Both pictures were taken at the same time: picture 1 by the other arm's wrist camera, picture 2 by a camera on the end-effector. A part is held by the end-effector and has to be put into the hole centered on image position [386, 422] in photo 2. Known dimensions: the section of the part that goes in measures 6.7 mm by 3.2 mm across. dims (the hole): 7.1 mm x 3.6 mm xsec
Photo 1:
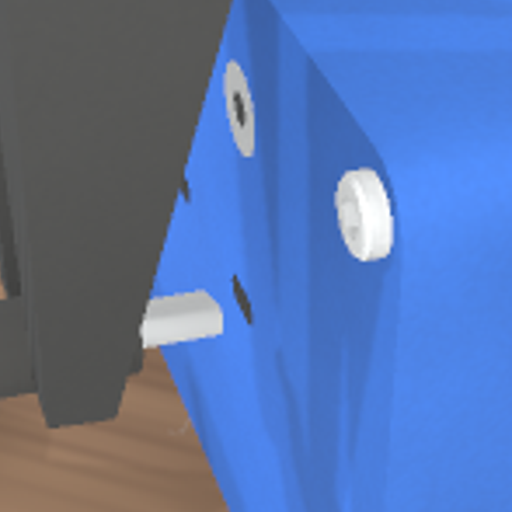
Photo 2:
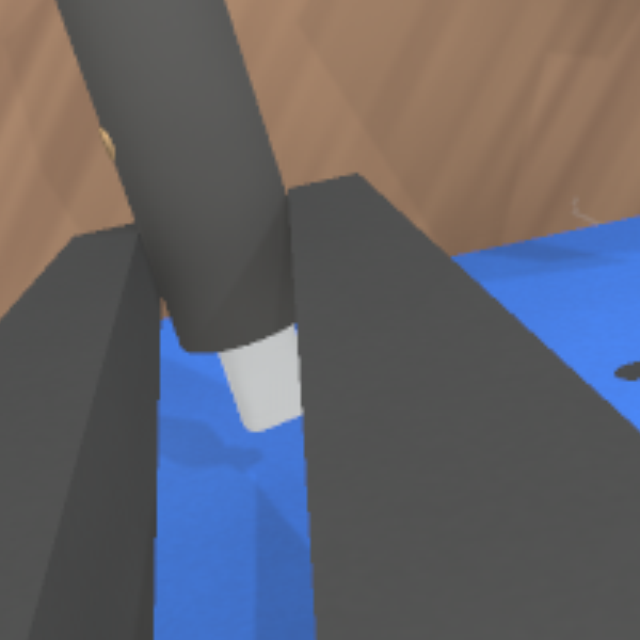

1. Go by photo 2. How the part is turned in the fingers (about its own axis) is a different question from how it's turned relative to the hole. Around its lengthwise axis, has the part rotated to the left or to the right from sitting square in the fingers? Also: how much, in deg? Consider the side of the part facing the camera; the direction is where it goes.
right, 15.5 deg
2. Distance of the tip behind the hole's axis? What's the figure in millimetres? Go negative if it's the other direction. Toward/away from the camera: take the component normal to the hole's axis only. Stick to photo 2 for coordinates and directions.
-6
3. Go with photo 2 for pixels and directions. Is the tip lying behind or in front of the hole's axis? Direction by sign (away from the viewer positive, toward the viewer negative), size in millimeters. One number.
-6
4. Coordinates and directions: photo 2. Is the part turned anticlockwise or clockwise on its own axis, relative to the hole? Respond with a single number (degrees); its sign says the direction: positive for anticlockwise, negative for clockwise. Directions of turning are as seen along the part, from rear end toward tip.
15.3
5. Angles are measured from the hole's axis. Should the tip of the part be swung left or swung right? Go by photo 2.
It should be swung left.
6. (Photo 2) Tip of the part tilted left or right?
Right
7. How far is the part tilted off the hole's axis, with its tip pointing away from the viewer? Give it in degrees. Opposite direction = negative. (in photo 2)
5.3
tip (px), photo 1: [212, 312]
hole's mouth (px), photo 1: [242, 299]
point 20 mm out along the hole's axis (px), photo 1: [58, 337]
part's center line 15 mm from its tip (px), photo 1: [66, 337]
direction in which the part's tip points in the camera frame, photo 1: [0.93, -0.17, 0.31]
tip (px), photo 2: [281, 413]
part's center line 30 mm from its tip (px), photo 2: [170, 86]
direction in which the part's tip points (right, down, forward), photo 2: [0.30, 0.89, 0.35]
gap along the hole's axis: 6 mm
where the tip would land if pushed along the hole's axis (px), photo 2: [296, 473]
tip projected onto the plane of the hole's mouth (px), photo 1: [266, 301]
